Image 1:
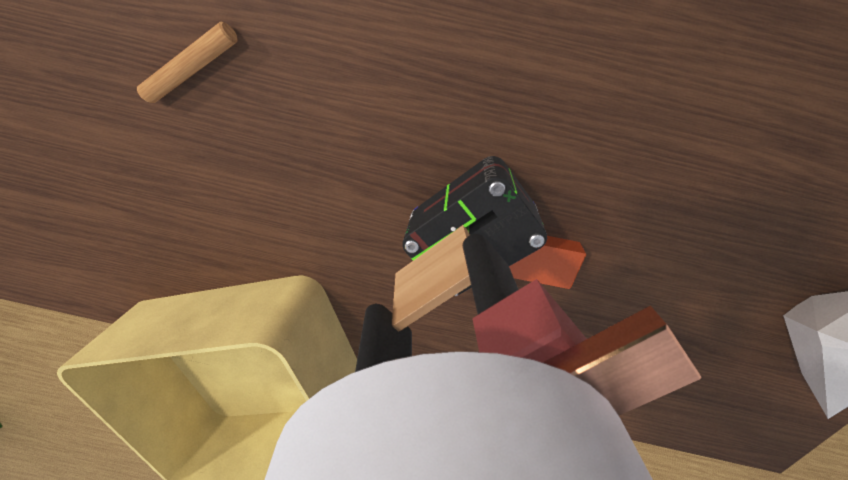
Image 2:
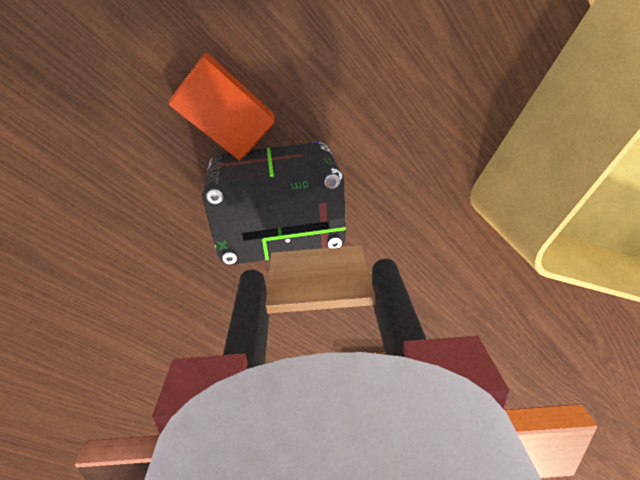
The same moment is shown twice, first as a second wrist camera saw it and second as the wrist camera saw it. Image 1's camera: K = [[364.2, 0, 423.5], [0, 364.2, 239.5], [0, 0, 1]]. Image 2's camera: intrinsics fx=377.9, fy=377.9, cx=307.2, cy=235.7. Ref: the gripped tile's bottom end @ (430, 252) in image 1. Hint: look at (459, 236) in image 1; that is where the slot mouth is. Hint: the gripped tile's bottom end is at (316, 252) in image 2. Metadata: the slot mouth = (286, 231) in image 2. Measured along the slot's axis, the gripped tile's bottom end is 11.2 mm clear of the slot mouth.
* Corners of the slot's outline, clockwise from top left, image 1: (424, 254), (492, 210), (497, 217), (430, 260)
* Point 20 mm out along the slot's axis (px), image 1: (458, 259)
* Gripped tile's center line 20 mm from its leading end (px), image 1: (432, 278)
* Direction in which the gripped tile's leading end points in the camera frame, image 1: [-0.02, -0.50, 0.87]
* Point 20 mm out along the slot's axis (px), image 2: (290, 257)
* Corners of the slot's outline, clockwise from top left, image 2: (241, 232), (329, 221), (329, 229), (243, 240)
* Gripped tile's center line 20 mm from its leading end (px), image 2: (318, 279)
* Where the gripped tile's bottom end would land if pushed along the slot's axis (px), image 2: (312, 238)
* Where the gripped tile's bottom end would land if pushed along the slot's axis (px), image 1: (432, 240)
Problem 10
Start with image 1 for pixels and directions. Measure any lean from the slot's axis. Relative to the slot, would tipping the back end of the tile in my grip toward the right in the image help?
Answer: No
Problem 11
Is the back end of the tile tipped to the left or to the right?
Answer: right
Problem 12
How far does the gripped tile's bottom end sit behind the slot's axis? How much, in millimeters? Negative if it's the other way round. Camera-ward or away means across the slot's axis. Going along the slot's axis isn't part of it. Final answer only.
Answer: 3.6
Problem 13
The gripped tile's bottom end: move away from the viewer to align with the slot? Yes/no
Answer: No
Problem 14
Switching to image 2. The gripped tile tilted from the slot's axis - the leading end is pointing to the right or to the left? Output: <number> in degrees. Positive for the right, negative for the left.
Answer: 5
